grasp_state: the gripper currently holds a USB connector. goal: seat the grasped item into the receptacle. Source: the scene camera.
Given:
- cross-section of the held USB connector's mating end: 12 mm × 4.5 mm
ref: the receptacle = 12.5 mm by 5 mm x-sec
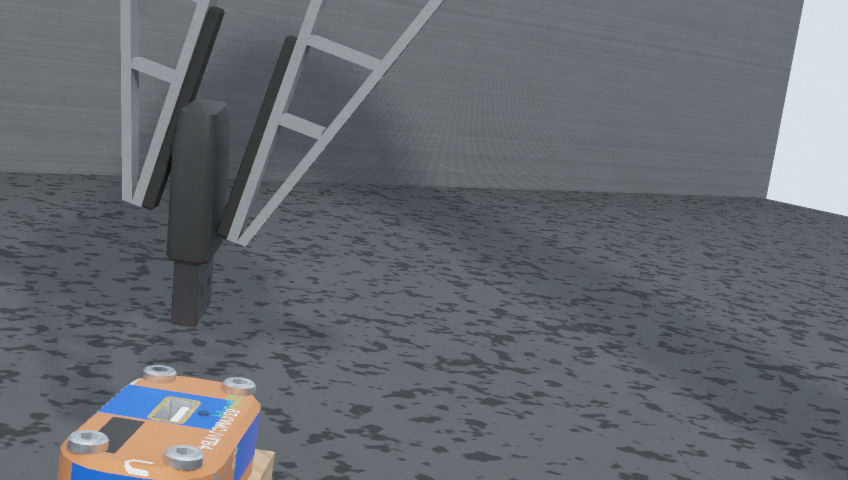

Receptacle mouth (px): (174, 409)
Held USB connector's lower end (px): (190, 314)
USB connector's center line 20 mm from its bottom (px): (198, 207)
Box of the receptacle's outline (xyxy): [151, 398, 196, 422]
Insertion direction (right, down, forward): [-0.14, 0.98, 0.16]
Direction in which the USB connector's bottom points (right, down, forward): [-0.12, 0.94, 0.31]
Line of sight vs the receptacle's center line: 72 deg
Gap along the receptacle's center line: 18.4 mm
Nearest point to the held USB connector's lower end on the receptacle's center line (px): (186, 311)
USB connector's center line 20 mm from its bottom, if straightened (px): (203, 203)
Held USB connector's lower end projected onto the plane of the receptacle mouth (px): (179, 412)
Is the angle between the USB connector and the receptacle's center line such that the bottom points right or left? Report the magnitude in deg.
Right, 3 deg
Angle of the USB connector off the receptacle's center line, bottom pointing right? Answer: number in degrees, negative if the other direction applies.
3
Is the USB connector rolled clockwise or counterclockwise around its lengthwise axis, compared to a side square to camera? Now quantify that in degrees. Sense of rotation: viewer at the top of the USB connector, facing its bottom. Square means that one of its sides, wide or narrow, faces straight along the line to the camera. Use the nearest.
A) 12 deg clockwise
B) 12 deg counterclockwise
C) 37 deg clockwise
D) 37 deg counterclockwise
A
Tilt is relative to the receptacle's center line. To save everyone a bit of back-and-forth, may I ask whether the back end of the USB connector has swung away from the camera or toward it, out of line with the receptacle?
Toward
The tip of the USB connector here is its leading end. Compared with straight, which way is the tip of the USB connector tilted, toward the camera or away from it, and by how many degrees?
Away from the camera, 8°
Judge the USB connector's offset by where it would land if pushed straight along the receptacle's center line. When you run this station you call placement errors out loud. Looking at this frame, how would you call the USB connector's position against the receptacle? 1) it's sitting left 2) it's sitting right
2
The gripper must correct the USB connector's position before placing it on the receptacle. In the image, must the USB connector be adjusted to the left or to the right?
To the left
